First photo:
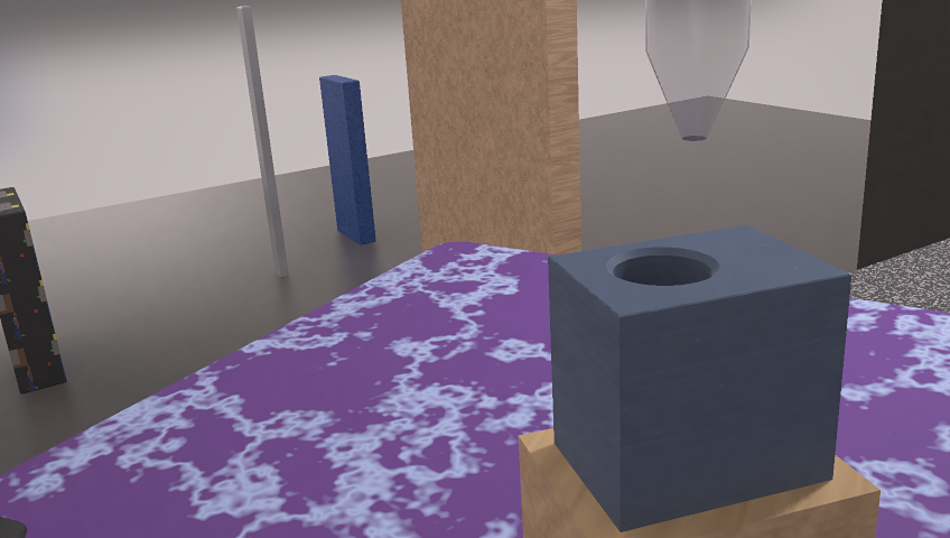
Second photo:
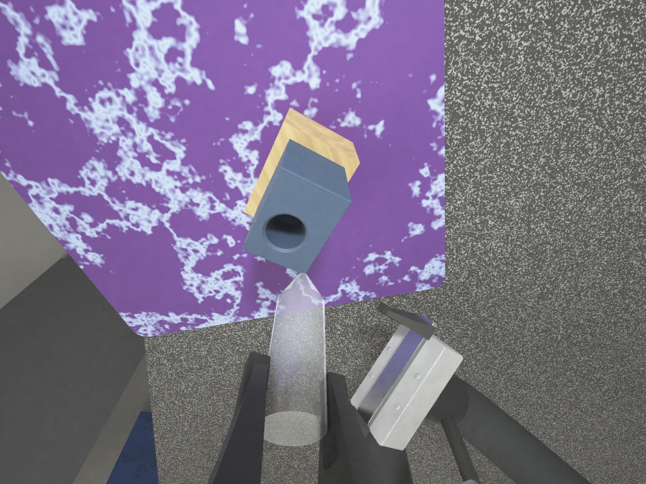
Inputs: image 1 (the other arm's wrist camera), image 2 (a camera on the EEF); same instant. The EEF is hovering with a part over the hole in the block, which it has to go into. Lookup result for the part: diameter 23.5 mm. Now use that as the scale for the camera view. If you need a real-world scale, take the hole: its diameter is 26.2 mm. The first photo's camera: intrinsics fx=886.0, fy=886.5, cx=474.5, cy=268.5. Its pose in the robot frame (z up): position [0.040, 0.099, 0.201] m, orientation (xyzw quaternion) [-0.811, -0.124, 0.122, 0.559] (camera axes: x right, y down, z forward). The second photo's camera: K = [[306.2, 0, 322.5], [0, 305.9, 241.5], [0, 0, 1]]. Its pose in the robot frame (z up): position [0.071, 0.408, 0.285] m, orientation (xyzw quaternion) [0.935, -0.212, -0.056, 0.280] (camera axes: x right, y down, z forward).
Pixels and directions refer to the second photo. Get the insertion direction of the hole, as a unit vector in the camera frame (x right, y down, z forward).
[-0.01, -0.55, 0.84]

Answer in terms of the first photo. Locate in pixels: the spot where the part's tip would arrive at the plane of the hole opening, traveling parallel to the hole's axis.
(690, 281)

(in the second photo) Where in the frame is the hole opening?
(285, 233)

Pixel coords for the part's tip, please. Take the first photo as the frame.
(694, 138)

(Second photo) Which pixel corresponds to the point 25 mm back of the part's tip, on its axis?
(300, 310)

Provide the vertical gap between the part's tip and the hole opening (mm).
36.7

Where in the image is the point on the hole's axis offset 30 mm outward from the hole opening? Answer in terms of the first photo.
(663, 155)

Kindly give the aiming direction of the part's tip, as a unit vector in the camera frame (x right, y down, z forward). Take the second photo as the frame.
[-0.01, -0.55, 0.84]

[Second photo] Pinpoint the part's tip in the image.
(302, 277)

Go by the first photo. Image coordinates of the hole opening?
(662, 265)

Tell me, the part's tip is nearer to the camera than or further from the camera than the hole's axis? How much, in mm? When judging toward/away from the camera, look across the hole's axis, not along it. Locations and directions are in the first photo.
11.2 mm nearer

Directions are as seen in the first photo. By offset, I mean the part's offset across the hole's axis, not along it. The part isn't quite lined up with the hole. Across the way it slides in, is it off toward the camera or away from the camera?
toward

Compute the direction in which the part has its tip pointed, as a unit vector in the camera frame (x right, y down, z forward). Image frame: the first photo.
[0.06, 0.94, 0.35]

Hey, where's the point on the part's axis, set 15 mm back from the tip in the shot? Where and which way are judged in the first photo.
(695, 75)

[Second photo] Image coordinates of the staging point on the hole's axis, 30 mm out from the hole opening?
(280, 261)

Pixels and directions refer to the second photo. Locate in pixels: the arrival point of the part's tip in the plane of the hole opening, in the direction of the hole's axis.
(304, 240)

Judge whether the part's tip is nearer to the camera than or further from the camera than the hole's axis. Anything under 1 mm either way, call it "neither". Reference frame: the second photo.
Further

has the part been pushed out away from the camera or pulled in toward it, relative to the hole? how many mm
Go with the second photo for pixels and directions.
pushed out away from the camera, 3.6 mm
